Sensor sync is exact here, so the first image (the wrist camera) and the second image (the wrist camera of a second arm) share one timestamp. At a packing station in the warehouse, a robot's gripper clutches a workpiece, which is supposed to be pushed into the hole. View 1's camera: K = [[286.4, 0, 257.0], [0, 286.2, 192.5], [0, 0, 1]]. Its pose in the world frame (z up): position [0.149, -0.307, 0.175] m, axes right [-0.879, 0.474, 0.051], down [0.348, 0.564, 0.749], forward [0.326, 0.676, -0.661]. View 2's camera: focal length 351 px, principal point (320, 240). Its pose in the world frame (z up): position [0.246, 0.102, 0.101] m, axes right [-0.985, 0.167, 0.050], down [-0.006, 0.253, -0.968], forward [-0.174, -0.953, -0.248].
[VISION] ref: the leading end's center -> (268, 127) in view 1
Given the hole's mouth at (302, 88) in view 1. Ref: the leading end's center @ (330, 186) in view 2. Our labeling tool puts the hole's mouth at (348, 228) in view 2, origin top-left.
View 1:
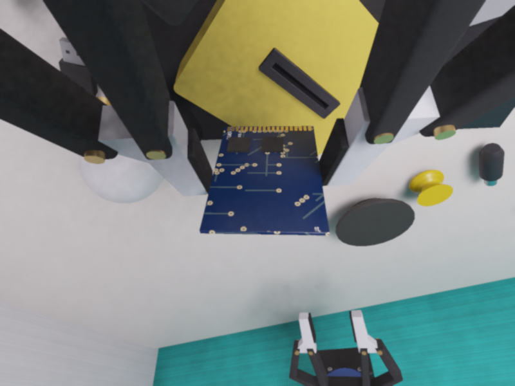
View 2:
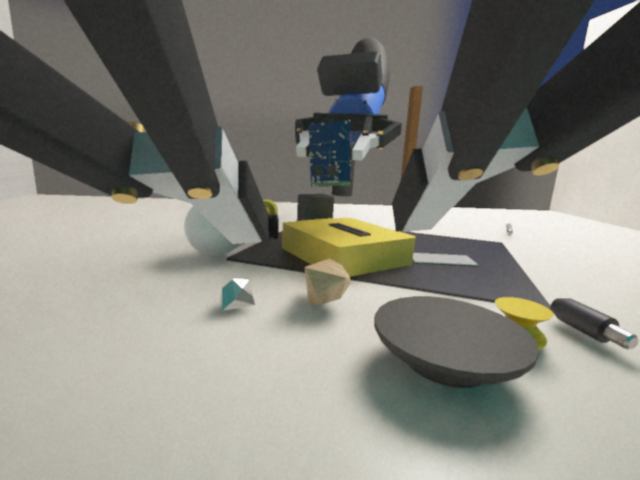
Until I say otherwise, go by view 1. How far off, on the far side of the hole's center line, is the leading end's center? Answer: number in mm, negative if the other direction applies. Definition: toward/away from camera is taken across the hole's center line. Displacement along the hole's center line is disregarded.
-7.9

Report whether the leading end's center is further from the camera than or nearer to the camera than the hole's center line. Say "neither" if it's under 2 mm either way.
nearer

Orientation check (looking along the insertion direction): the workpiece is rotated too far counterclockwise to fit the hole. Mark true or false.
True

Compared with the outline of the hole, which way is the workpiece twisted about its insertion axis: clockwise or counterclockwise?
It's twisted counterclockwise.

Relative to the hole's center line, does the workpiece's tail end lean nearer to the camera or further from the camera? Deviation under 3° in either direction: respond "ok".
nearer

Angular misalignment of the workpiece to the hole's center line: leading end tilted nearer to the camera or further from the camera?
further

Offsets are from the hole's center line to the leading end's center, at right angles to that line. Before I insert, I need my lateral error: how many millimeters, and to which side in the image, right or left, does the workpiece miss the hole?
20.1 mm, left

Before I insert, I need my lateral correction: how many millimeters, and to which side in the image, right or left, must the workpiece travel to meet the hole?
20.1 mm, right

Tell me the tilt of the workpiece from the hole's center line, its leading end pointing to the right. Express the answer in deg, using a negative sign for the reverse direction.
5

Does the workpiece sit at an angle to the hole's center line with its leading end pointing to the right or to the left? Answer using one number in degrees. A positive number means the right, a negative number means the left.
5

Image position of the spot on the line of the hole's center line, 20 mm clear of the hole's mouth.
(308, 108)

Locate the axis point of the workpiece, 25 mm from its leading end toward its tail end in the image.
(267, 162)

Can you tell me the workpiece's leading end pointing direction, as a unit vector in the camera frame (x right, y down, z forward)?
[0.06, -0.71, 0.70]

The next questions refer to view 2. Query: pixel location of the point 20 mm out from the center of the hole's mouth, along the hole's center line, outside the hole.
(350, 207)

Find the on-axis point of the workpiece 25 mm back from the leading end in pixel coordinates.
(330, 159)

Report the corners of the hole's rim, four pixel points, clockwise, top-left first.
(335, 224), (337, 223), (363, 232), (361, 232)

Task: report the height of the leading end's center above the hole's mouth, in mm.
38.6 mm

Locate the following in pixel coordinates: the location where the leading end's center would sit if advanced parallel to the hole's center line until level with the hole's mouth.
(328, 225)

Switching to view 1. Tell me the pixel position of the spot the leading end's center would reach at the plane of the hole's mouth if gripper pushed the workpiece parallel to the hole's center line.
(263, 84)

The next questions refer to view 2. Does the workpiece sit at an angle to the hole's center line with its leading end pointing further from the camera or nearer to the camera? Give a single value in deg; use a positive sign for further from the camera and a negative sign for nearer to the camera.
-5

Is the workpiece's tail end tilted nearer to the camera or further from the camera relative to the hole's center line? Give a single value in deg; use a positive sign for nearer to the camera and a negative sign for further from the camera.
-5

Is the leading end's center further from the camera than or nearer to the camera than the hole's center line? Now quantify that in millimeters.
further, 7.8 mm

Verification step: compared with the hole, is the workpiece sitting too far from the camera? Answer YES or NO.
YES
